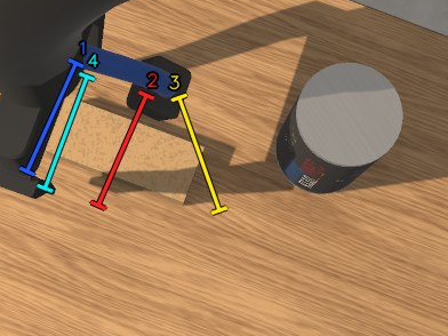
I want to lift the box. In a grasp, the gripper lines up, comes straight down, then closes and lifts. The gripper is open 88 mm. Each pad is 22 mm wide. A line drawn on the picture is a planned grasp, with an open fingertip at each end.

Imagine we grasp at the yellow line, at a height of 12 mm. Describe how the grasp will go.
It slips out as the fingers close.
